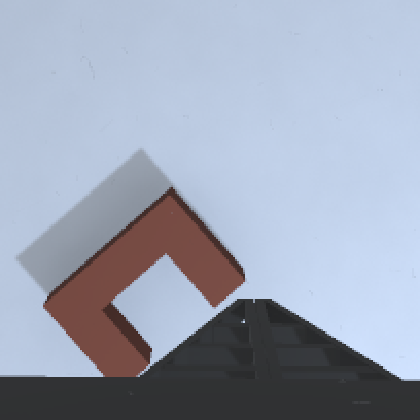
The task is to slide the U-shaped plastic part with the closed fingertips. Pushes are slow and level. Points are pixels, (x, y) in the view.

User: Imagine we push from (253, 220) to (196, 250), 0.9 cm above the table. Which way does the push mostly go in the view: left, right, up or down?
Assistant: left

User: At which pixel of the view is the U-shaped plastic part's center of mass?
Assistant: (139, 279)

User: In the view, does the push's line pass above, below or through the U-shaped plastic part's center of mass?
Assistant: Through it

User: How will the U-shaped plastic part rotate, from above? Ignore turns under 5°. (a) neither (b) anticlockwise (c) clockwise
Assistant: a
